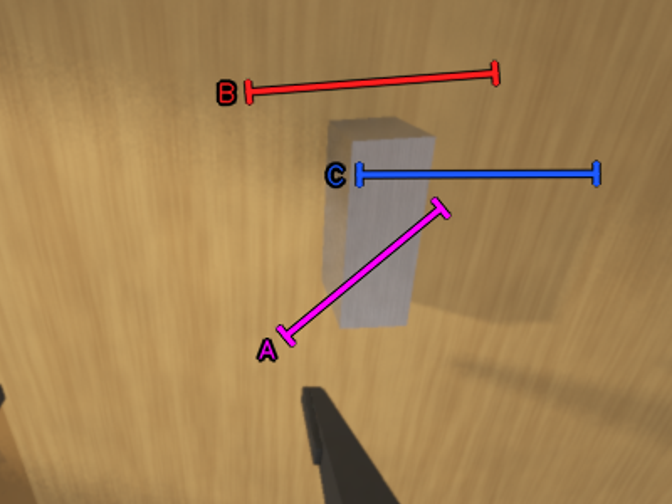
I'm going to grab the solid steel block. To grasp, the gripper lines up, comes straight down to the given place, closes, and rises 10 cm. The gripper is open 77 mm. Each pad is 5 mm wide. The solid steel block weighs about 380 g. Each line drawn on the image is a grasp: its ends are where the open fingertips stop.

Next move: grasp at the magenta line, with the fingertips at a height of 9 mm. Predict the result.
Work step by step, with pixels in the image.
Open fingertips: [286, 335] and [440, 208]
Way in: clear.
The fingers overlap it by 24 mm from their tips.
They meet a corner or a slope.
That's too steep for friction to hold.
Answer: It slips out as the fingers close.
